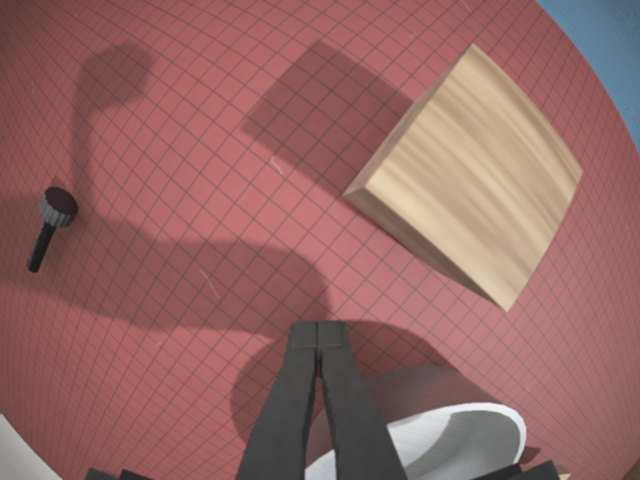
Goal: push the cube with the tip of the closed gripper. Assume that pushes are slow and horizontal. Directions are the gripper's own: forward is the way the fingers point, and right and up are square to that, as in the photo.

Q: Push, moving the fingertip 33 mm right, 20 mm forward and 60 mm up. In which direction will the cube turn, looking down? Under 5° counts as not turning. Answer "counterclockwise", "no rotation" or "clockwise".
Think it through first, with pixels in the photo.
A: The push goes from (318, 338) to (398, 189).
In the photo, it goes mostly up.
The center of mass is at (457, 181). Projected to the push's height, it's at (436, 184).
The push's line passes left of the center of mass.
Pushing up, left of the center of mass, turns it clockwise.
Answer: clockwise
